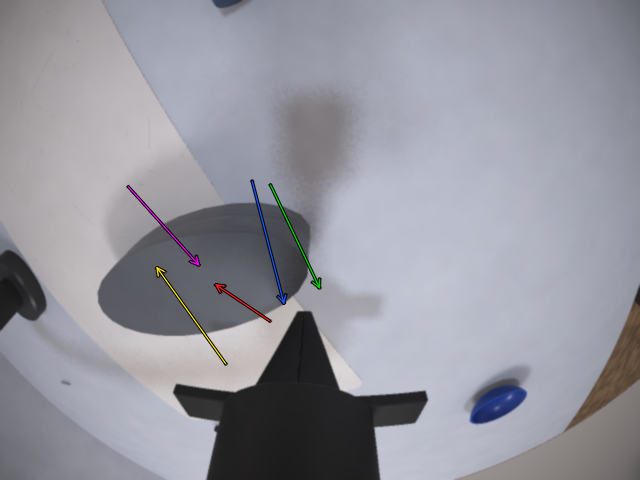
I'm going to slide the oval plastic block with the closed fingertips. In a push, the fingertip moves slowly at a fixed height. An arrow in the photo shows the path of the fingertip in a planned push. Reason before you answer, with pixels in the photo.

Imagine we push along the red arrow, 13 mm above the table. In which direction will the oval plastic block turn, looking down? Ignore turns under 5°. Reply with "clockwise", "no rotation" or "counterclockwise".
Center of mass: [190, 274]
Path: [270, 321] to [216, 284]
The line of the push goes through the center of mass.
That leaves almost no lever to turn it.
Answer: no rotation
